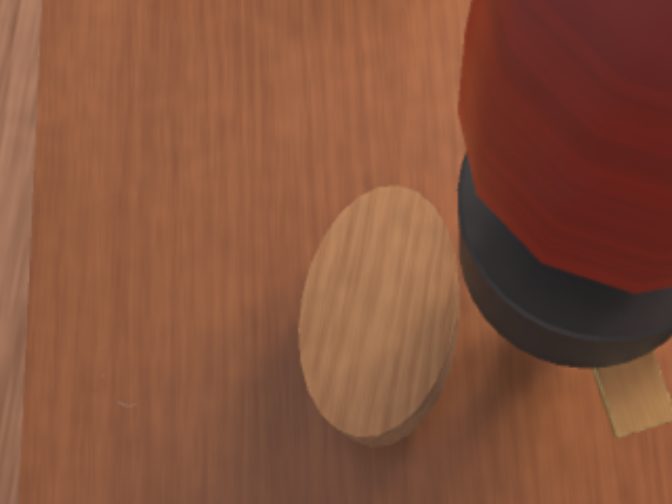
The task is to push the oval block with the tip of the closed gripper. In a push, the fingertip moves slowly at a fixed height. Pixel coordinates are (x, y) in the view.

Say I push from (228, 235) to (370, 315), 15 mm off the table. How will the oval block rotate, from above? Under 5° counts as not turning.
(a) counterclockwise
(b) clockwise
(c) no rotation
c
